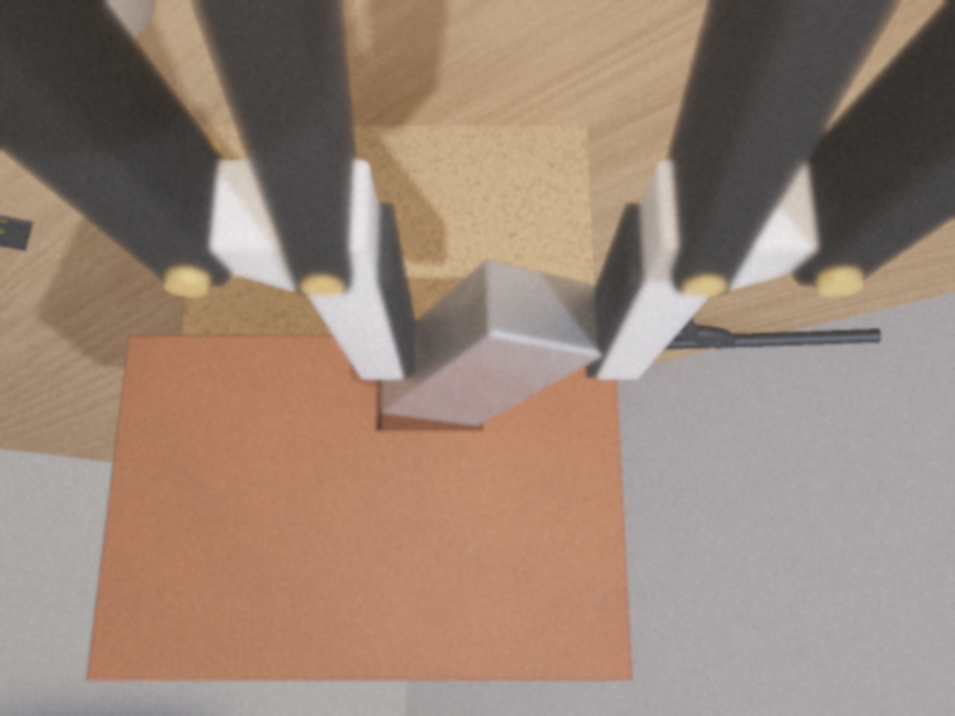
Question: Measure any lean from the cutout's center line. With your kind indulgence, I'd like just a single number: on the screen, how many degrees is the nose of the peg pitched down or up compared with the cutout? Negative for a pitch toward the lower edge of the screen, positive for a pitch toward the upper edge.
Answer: -5°

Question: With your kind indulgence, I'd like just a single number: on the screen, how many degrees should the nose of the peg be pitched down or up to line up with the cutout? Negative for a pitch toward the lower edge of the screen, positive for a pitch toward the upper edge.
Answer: +5°

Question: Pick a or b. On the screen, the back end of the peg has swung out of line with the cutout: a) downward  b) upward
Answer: b

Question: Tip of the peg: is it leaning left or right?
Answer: Left.

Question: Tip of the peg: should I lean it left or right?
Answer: Right.

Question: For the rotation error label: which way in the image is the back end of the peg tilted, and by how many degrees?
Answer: Right, 28°
